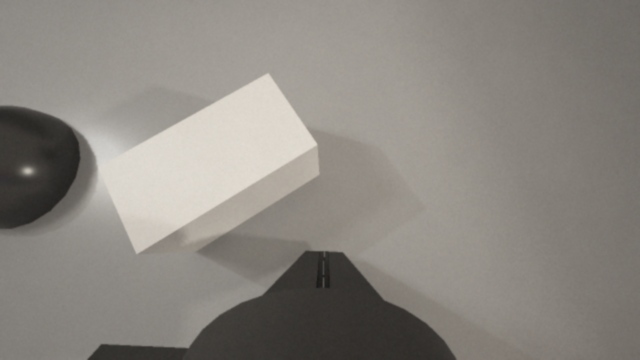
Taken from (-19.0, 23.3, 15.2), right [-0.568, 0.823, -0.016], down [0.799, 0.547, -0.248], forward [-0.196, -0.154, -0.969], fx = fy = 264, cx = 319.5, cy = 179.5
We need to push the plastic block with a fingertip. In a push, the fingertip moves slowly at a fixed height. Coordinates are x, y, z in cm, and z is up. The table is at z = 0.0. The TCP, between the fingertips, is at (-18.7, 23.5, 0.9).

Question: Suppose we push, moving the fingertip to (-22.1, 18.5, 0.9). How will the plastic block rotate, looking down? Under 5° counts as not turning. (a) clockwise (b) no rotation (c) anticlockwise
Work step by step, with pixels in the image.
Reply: The push goes from (324, 255) to (284, 152).
In the image, it goes mostly up.
The center of mass is at (227, 171). Projected to the push's height, it's at (237, 179).
The push's line passes right of the center of mass.
Pushing up, right of the center of mass, turns it counterclockwise.
Answer: c

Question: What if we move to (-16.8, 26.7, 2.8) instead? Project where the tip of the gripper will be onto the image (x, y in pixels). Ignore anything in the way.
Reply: (361, 340)

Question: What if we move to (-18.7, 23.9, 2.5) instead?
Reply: (331, 261)

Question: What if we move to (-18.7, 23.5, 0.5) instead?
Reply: (324, 255)

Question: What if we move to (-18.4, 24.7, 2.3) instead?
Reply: (342, 276)
